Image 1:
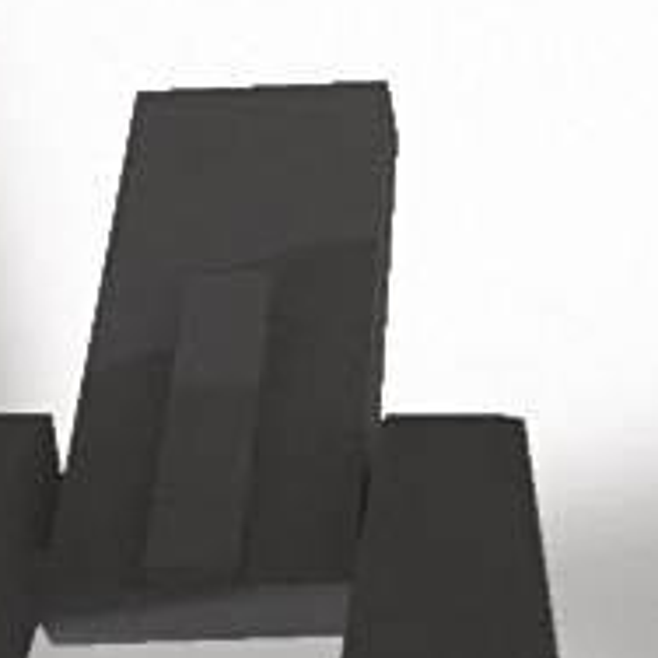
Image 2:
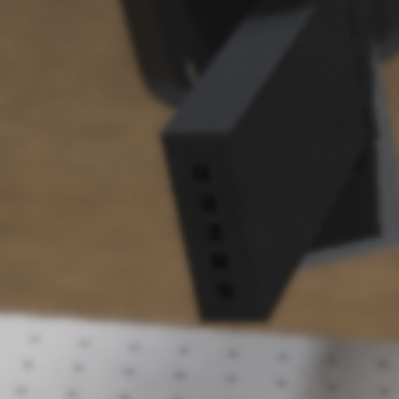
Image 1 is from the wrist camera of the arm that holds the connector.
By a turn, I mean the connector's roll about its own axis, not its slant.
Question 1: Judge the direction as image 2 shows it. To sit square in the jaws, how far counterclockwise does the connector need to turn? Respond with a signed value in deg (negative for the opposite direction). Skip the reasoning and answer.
+3
